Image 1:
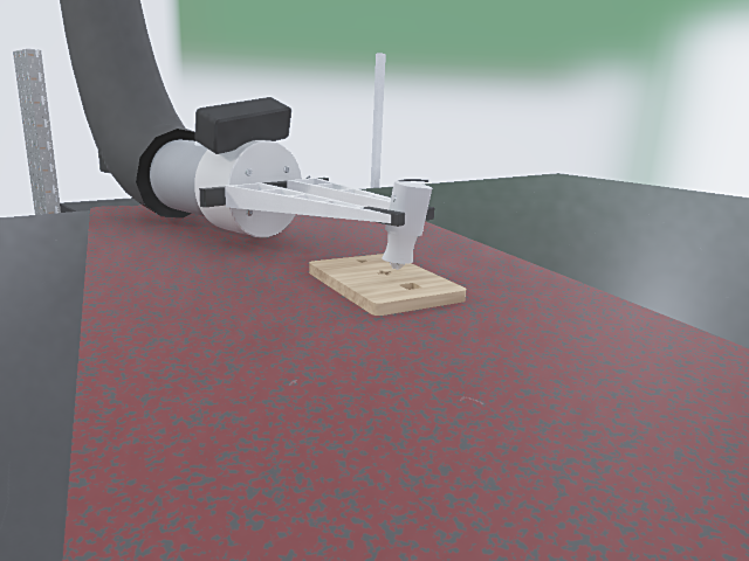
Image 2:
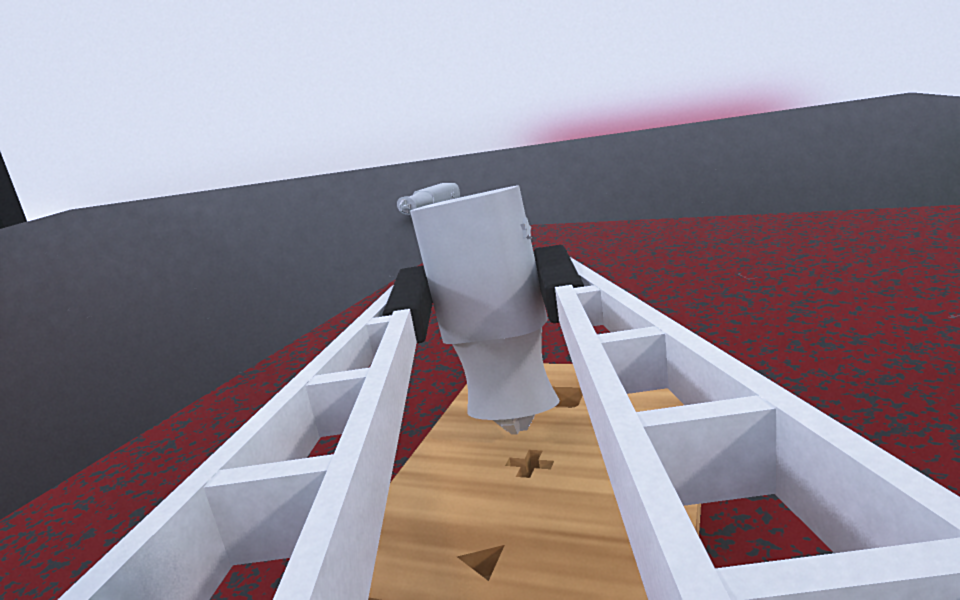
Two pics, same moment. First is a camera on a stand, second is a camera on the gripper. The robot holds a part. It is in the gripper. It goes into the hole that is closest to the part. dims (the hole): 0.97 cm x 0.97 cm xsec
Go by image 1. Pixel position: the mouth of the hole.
(384, 272)
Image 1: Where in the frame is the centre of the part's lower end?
(395, 268)
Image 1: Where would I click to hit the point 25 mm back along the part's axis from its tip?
(404, 227)
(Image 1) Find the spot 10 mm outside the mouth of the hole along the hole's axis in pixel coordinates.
(385, 256)
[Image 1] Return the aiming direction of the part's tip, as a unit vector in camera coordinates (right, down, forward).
[-0.18, 0.93, 0.31]
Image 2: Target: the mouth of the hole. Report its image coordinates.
(529, 463)
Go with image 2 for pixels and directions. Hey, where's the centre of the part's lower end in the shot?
(517, 429)
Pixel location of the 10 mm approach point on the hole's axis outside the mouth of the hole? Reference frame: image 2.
(523, 420)
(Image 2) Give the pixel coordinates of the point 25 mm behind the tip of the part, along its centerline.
(492, 318)
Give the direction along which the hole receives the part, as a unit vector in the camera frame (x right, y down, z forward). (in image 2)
[0.15, 0.94, 0.32]
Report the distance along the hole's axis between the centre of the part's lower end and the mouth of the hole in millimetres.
3.9 mm
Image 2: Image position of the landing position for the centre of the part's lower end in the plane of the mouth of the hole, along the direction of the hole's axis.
(520, 445)
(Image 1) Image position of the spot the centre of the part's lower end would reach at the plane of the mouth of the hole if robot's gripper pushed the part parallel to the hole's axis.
(395, 274)
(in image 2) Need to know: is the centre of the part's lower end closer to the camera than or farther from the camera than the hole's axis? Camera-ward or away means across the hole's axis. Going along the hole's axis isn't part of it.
Farther
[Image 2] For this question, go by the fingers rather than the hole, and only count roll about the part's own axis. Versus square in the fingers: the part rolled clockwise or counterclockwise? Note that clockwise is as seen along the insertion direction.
Clockwise
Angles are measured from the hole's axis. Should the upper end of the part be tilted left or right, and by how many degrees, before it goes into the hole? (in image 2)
Right, 4 degrees
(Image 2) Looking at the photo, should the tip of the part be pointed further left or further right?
It should be pointed further left.
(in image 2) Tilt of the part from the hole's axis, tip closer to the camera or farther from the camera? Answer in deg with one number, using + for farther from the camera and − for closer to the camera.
-7
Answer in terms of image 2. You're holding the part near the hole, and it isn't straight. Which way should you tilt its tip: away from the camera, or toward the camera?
away
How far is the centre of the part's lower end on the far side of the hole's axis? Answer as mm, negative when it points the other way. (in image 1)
-3.2
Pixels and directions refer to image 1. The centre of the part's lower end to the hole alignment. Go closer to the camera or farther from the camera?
Farther
